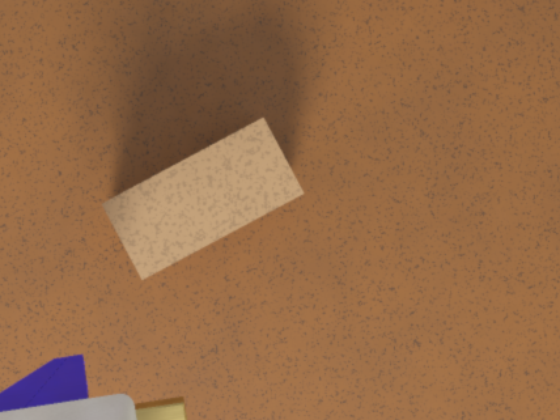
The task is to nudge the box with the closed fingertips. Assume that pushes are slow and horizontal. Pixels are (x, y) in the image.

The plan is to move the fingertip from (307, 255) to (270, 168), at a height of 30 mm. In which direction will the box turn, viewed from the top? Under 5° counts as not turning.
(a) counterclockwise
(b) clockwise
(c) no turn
a

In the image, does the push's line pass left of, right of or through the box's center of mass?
Right of it

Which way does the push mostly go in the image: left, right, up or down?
up
